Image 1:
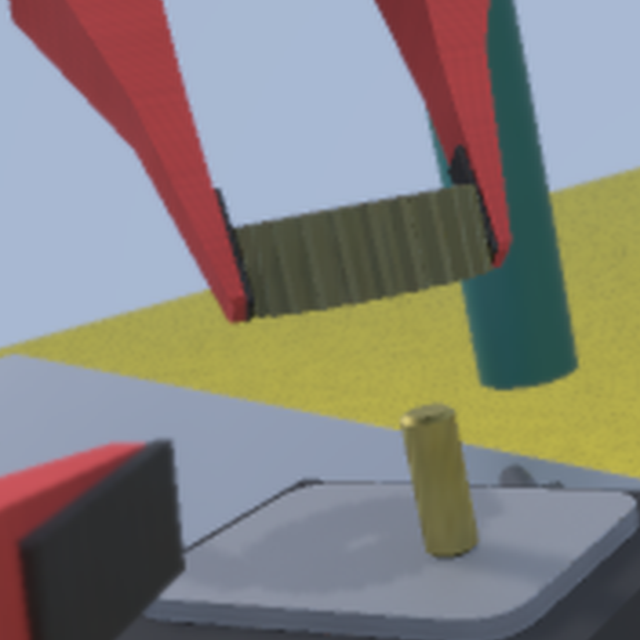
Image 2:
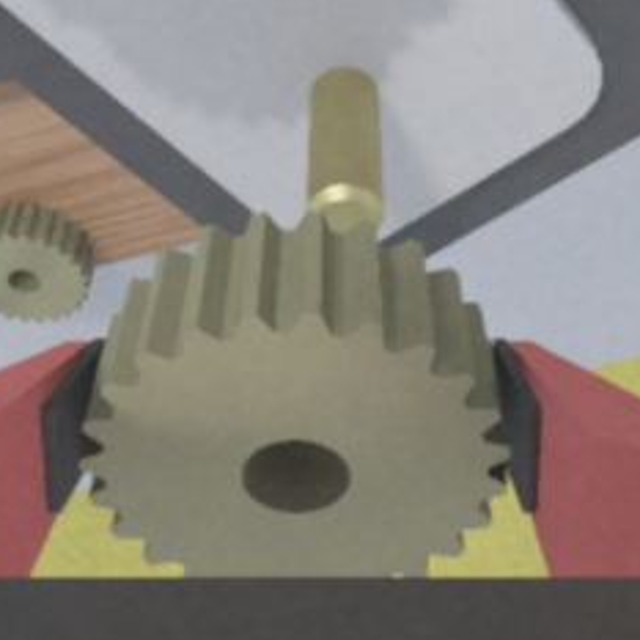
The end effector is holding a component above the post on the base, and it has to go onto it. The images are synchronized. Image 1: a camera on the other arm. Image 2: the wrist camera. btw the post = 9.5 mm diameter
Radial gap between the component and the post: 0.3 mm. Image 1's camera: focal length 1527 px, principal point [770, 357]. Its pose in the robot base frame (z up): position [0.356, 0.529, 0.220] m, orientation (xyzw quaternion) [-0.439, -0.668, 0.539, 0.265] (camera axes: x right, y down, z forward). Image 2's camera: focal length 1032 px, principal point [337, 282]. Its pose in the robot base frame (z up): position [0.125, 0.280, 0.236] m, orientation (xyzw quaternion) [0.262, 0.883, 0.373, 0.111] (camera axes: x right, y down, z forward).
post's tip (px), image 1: [426, 410]
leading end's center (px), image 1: [374, 292]
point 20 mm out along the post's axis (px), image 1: [404, 299]
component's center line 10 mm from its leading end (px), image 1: [361, 233]
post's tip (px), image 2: [345, 222]
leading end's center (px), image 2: [299, 368]
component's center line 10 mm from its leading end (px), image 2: [297, 439]
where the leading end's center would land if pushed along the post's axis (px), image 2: [305, 222]
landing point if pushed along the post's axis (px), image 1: [399, 417]
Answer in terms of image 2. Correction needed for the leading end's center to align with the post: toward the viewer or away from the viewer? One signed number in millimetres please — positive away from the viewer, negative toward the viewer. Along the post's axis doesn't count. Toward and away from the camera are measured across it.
-0.2
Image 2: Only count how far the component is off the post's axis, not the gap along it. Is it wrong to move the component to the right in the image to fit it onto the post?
No
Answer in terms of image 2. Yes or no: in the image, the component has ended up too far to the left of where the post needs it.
Yes
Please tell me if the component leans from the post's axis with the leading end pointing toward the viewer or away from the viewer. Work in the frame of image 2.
away
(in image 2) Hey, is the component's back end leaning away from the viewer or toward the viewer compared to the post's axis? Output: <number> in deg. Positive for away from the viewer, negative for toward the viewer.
-7.6
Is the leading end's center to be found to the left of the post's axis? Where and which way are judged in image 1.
yes
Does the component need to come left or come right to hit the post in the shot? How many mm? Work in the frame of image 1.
Right, 4.6 mm
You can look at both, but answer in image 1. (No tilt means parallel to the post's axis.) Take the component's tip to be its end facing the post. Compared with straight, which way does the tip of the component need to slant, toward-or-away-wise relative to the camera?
Away from the camera
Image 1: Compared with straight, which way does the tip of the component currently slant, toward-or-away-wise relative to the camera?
Toward the camera
